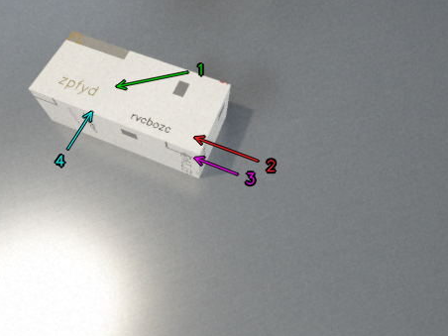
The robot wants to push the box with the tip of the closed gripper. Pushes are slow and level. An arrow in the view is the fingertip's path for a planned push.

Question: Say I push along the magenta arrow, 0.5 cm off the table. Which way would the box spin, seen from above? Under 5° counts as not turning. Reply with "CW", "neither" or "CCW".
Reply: neither
